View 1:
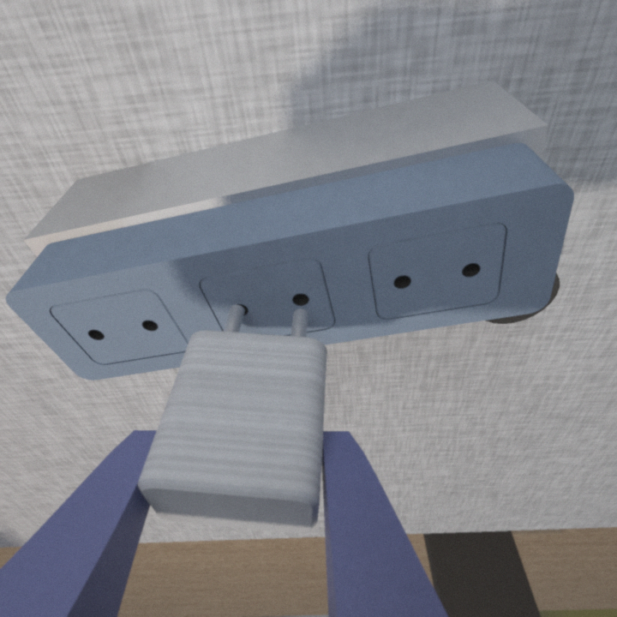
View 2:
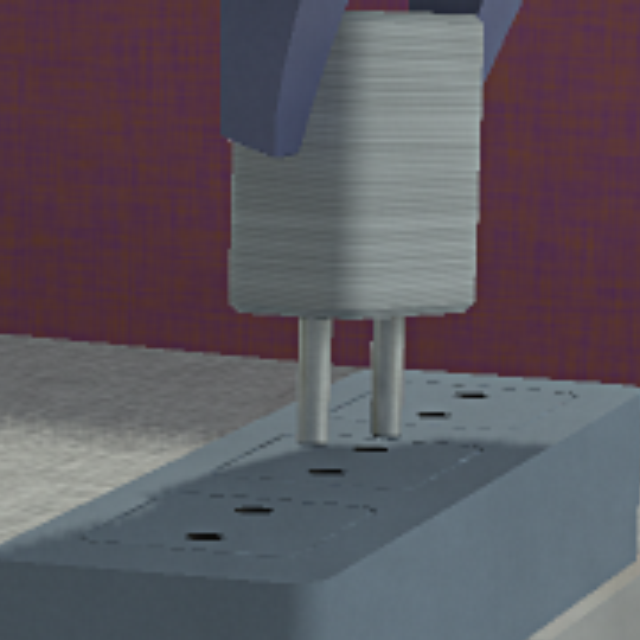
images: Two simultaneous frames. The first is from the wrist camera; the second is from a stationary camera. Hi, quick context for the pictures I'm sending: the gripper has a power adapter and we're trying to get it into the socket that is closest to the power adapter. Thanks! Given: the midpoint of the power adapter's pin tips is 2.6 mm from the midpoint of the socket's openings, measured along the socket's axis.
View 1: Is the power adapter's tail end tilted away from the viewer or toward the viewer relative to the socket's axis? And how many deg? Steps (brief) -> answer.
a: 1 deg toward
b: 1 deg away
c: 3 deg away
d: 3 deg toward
Tip at (269, 310)
50 mm back along its center line: (236, 480)
If it were straight, that would be at (255, 477)
The difference has a component of 4.9 px away from the viewer
At about 2.12 px/mm, that's 4.9 / 2.12 = 2.3 mm
Its tail end leans asin(2.3 / 50) = 3° that way, so its tip points toward the viewer
=> c

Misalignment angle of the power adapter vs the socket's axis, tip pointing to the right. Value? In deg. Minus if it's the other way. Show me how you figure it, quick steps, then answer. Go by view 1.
Tip at (269, 310)
50 mm back along its center line: (236, 480)
If it were straight, that would be at (255, 477)
The difference has a component of 18.6 px to the left
At about 4.81 px/mm, that's 18.6 / 4.81 = 3.9 mm
Its tail end leans asin(3.9 / 50) = 4° that way, so its tip points to the right
=> 4

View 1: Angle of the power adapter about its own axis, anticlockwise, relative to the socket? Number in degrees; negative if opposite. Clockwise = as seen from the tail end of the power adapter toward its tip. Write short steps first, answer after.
Across its tip, its midline runs from (230, 308) to (308, 313)
Matched to the socket, that would run from (232, 314) to (307, 306)
So it's rolled about 14° clockwise
=> -14
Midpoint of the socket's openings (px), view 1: (270, 305)
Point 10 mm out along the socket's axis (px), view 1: (268, 328)
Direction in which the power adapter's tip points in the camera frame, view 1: [0.08, -0.71, 0.70]
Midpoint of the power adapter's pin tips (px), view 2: (349, 441)
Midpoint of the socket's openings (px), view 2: (348, 460)
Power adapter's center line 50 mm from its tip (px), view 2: (360, 60)
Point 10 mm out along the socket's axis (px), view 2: (350, 386)
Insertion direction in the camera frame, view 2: [-0.02, 0.96, 0.29]
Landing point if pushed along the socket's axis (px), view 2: (348, 460)
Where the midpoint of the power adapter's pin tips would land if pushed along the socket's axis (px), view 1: (269, 305)
